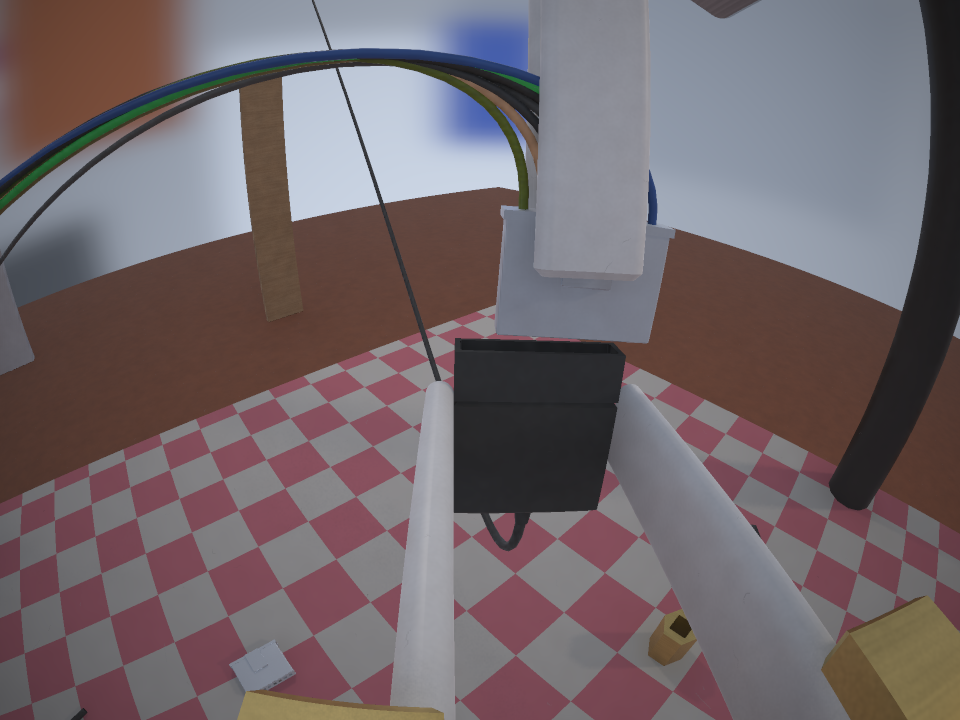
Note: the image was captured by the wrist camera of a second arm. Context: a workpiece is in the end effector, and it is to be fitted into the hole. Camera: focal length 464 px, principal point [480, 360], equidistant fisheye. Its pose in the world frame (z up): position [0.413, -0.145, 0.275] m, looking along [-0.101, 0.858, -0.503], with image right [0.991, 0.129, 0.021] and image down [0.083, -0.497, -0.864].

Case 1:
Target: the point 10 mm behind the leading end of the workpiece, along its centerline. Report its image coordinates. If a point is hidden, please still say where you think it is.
[579, 293]

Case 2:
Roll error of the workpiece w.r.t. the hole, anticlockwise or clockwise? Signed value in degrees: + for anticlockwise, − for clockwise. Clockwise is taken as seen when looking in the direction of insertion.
0.3

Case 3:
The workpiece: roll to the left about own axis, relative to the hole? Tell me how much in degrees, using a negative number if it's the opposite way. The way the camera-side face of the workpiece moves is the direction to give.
-0.3

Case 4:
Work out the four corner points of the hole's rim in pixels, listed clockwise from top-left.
[460, 339], [610, 344], [619, 353], [460, 349]

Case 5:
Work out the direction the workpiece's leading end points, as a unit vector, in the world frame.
[-0.04, -0.08, -1.00]

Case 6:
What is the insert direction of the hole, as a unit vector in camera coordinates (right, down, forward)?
[-0.04, 0.94, 0.35]

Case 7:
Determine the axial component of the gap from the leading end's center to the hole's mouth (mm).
3 mm

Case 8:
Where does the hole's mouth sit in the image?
[539, 346]

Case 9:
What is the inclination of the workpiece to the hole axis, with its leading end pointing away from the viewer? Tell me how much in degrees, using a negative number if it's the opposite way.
4.7

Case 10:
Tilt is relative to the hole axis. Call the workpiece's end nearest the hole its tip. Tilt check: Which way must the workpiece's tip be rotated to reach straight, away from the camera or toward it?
The tip must be rotated 4.7° toward the camera.

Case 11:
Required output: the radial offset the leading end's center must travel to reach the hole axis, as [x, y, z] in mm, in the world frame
[-7.5, -1.0, 0.2]

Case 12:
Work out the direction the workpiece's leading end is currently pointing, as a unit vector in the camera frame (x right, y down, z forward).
[-0.07, 0.90, 0.43]

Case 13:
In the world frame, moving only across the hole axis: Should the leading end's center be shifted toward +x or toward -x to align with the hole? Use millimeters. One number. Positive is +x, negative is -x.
-7

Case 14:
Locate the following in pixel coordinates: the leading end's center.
[572, 334]

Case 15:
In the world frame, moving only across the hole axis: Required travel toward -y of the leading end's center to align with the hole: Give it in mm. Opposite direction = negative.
1

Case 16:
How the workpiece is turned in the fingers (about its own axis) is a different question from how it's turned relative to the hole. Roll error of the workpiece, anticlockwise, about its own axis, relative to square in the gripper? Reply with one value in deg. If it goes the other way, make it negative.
0.2

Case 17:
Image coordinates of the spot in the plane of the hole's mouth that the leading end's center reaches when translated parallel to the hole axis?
[571, 347]

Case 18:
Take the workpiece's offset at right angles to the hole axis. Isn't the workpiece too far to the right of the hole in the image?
Yes

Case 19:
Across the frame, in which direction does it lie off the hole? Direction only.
right

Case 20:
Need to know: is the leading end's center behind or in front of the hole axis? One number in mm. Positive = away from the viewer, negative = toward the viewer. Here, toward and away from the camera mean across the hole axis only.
2

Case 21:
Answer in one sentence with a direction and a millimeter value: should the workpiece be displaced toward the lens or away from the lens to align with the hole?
It should be displaced 2 mm toward the lens.

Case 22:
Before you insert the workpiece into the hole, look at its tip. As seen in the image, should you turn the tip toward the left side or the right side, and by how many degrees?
The right side, 2.8 degrees

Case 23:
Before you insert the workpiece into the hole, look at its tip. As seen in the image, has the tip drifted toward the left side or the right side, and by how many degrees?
The left side, 2.8 degrees

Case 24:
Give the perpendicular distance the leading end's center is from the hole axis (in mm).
8 mm
